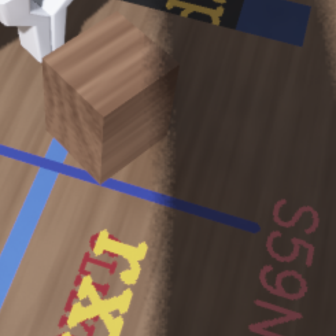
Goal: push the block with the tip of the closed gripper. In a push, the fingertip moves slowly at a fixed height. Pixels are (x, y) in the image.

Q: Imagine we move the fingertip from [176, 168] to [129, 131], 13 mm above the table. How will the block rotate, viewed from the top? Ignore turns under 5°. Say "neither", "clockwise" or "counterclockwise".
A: neither

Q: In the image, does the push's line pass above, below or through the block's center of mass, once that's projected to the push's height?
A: Through it
